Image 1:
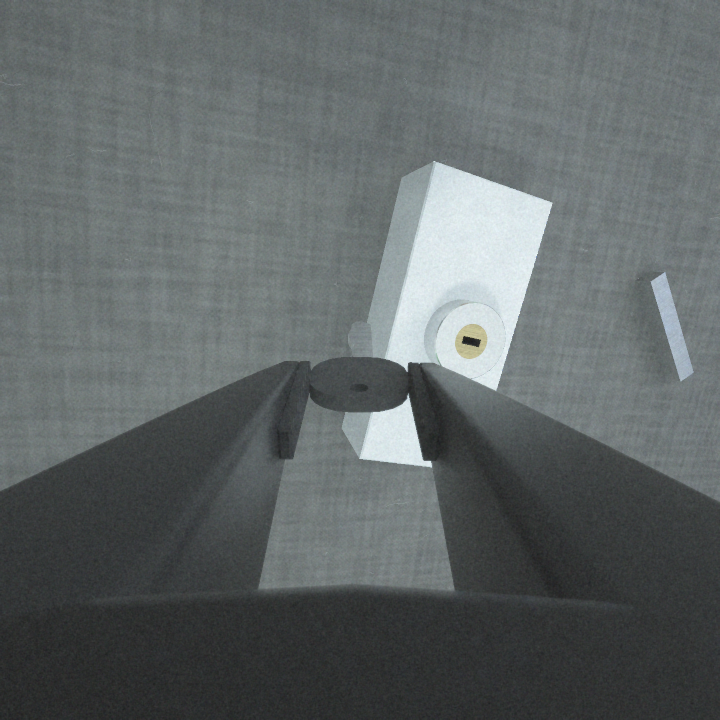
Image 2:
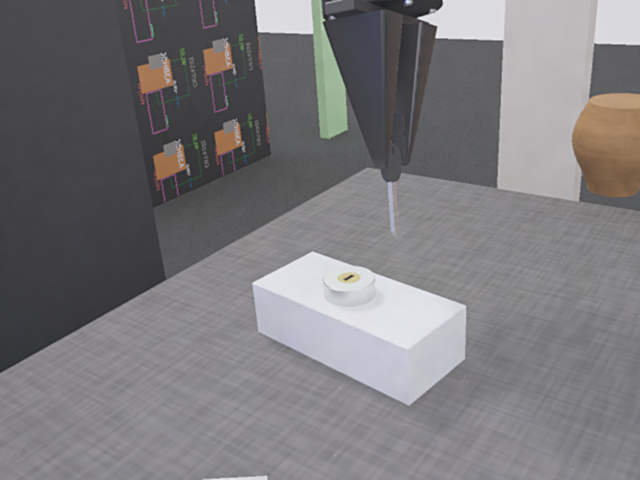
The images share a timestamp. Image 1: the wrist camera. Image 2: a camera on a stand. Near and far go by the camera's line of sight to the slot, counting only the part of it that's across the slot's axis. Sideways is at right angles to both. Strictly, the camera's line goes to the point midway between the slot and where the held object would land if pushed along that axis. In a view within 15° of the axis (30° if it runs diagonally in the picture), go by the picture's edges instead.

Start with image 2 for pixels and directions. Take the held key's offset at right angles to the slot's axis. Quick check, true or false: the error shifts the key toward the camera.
False
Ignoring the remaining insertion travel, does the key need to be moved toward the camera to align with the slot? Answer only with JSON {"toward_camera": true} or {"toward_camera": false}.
{"toward_camera": true}
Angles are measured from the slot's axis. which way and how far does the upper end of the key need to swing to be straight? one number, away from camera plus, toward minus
-17°
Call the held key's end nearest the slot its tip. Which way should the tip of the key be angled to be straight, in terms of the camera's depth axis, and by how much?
Away from the camera, 17°
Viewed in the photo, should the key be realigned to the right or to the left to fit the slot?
Left
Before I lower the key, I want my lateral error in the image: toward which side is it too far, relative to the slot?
The right.
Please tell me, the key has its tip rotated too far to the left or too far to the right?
Too far to the right.
